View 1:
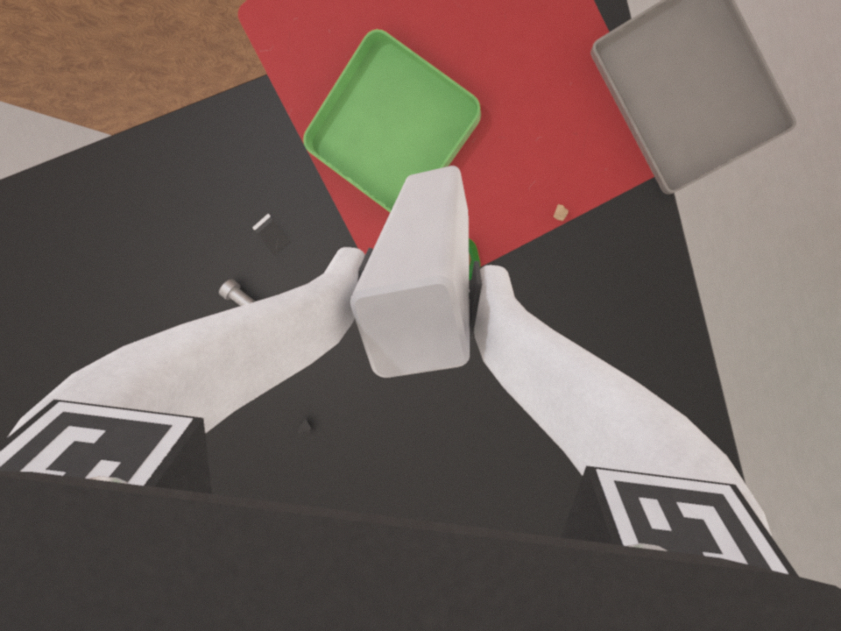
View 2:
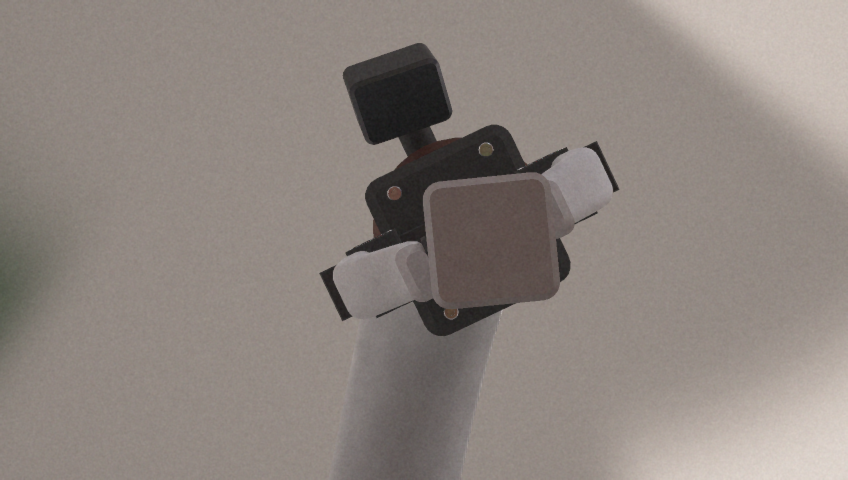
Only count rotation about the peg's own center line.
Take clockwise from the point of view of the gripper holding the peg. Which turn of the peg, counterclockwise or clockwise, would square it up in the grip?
Clockwise
